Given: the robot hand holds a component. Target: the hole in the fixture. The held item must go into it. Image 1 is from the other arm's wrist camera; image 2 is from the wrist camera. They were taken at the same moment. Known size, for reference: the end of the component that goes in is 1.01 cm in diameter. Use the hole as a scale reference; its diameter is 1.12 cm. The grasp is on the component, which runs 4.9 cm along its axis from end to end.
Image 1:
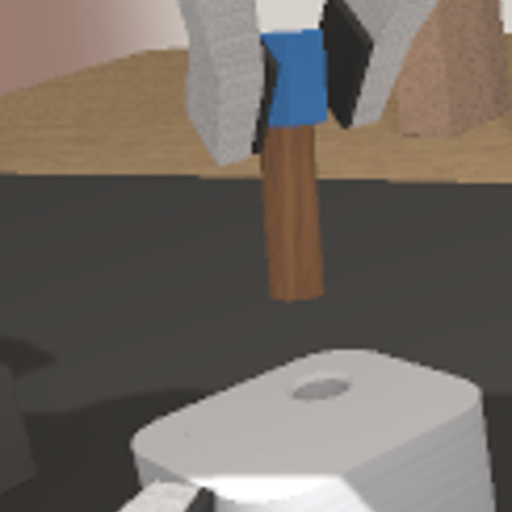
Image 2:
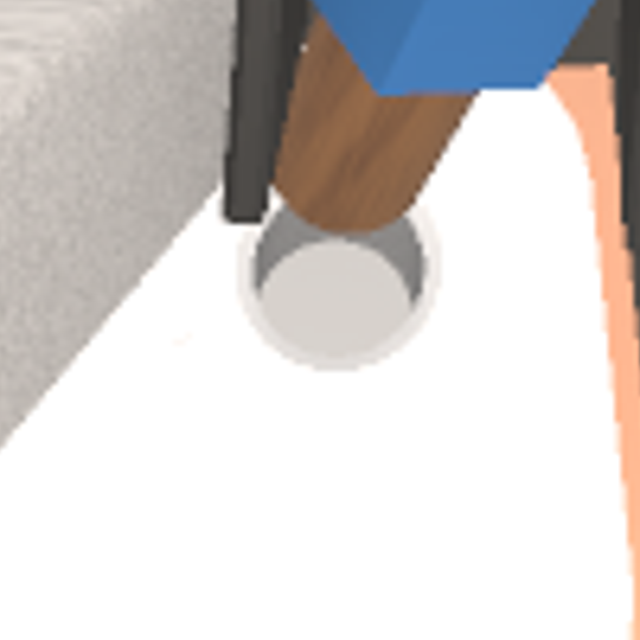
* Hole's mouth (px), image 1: x=320, y=385
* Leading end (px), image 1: x=297, y=294
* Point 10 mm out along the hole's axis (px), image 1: x=311, y=337
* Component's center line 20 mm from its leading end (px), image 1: x=289, y=188
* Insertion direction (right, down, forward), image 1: [0.09, 0.93, 0.36]
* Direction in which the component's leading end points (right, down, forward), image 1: [0.03, 0.97, 0.24]
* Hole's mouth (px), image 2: x=339, y=265
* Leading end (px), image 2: x=348, y=151
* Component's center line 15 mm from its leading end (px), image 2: x=390, y=68
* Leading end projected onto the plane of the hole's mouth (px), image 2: x=341, y=223
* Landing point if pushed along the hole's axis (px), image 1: x=312, y=382
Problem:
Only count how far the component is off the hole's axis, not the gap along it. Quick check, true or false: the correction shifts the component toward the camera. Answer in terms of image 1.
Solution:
True
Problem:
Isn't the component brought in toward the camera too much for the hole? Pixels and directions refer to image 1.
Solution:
No
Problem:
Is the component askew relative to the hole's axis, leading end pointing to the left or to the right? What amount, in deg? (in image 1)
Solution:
4.9 degrees left
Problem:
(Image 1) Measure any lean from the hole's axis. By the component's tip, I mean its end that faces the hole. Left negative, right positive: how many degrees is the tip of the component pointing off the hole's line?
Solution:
-4.9°
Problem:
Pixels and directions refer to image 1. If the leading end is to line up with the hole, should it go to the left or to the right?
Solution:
Right
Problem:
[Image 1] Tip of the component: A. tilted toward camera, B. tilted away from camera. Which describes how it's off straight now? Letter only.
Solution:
A
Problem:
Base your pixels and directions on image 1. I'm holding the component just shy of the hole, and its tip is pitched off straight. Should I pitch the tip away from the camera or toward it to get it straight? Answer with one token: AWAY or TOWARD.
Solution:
AWAY
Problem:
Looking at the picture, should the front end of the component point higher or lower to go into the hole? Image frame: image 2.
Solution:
higher
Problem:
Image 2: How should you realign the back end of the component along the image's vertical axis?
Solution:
Tilt it down
